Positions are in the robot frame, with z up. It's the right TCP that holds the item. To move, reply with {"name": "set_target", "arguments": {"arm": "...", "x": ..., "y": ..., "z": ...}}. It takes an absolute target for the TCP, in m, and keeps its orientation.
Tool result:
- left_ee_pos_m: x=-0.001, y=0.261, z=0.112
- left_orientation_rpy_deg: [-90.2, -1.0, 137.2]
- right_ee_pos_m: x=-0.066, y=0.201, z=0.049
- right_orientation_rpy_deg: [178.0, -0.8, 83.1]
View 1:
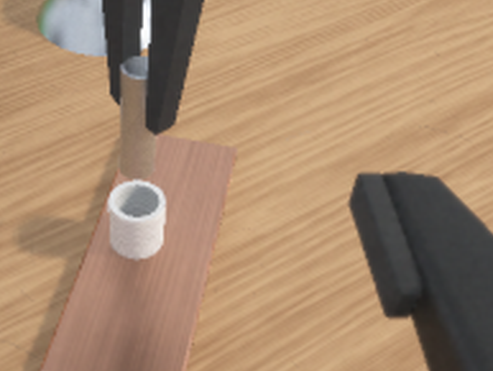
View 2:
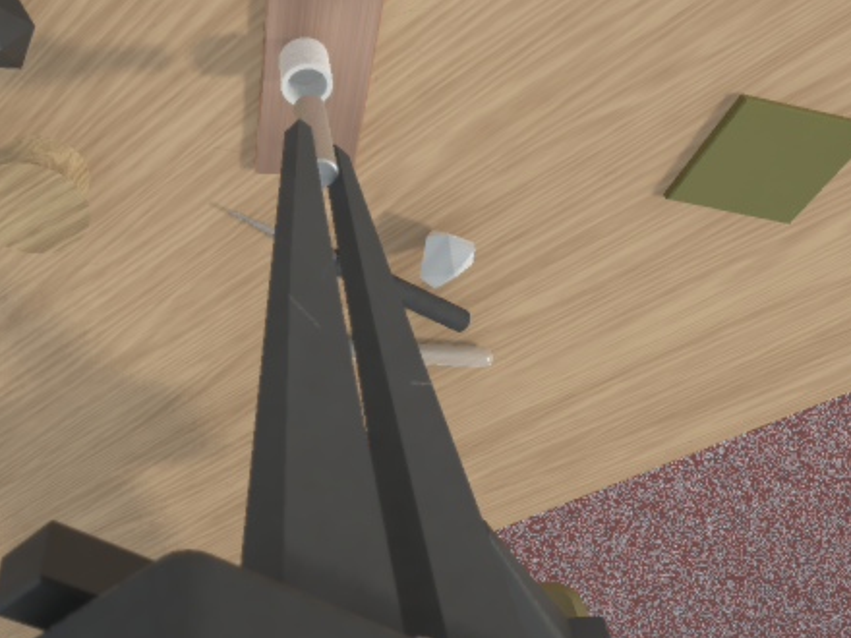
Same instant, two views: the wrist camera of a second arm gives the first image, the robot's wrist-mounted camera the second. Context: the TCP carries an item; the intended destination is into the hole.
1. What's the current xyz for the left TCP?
x=-0.001, y=0.261, z=0.112
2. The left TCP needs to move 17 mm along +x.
{"name": "set_target", "arguments": {"arm": "left", "x": 0.016, "y": 0.261, "z": 0.112}}
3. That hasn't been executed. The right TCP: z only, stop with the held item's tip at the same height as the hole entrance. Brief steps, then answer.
Now at x=-0.066, y=0.201, z=0.049
Move by x=0.000, y=0.000, z=-0.012
x: -0.066 + 0.000 = -0.066
y: 0.201 + 0.000 = 0.201
z: 0.049 - 0.012 = 0.037
Final answer: {"name": "set_target", "arguments": {"arm": "right", "x": -0.066, "y": 0.201, "z": 0.037}}
